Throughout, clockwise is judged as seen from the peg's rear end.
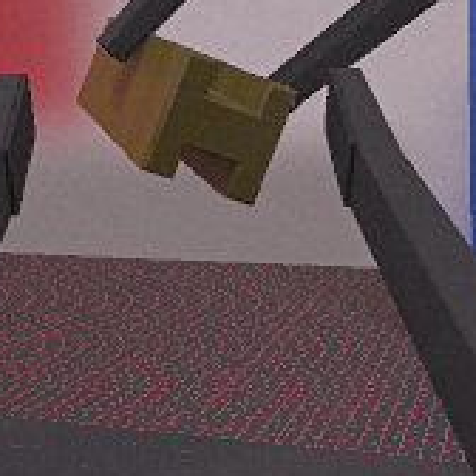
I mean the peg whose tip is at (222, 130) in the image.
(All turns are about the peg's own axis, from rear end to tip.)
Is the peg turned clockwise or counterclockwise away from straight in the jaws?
Clockwise
